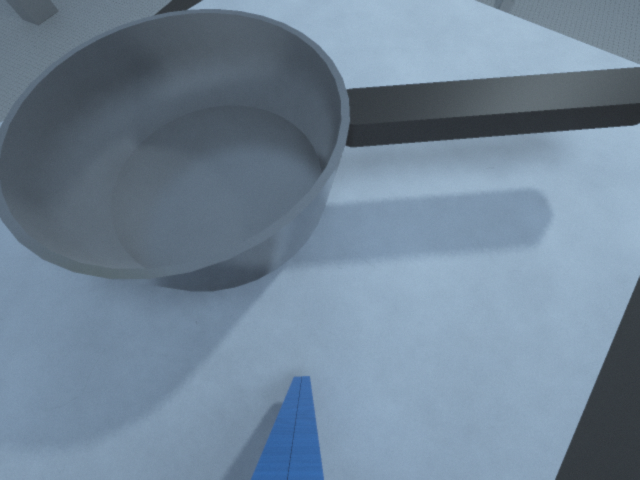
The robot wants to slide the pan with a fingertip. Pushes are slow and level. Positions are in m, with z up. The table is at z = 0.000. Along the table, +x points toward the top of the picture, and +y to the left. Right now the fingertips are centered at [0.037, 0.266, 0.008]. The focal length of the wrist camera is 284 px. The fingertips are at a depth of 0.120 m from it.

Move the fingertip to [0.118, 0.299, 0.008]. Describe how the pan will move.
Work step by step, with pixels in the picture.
The push goes from [302, 384] to [244, 215].
In the picture, it goes mostly up.
The center of mass is at [226, 162]. Projected to the push's height, it's at [233, 175].
The push's line passes through the center of mass.
Pushing up, through the center of mass, slides it with almost no turn.
Answer: It slides along with almost no turn.

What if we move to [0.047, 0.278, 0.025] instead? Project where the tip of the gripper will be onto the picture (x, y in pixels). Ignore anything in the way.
[268, 358]

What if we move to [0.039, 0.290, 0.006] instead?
[247, 378]
